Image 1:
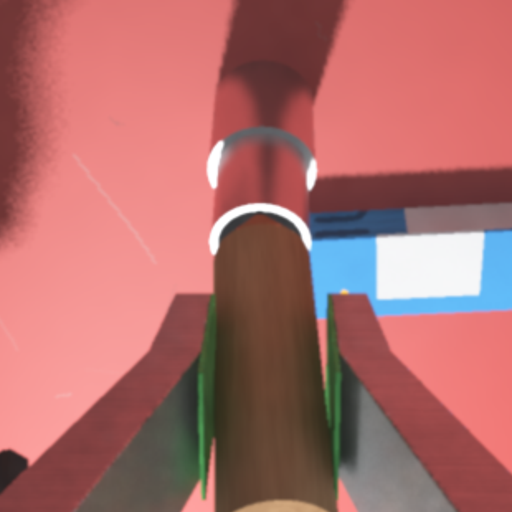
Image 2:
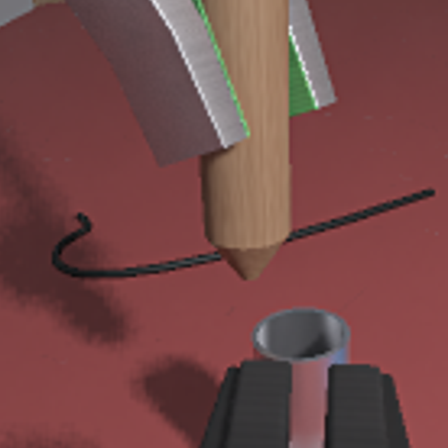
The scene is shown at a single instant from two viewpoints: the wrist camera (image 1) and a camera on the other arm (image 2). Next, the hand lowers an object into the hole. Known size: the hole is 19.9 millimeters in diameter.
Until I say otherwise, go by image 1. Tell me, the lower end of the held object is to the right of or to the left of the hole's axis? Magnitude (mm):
0.3 mm left
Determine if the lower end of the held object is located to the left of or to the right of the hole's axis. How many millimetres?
0.3 mm left
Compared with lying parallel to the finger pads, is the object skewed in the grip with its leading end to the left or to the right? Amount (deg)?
3 deg left
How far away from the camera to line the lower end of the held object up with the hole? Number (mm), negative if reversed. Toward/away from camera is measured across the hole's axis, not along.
15.1
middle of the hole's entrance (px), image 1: [260, 243]
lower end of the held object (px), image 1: [259, 222]
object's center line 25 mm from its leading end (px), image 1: [264, 306]
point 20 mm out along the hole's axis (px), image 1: [259, 305]
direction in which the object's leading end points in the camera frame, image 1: [-0.05, -0.64, 0.76]
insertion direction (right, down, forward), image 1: [0.00, -0.64, 0.77]
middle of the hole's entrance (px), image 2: [300, 333]
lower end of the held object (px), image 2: [249, 276]
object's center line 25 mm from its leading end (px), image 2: [245, 176]
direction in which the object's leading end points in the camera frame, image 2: [-0.01, 0.82, 0.57]
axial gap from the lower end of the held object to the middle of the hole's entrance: 10.5 mm
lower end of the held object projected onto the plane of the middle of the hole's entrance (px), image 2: [253, 313]
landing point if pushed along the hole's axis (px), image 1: [260, 191]
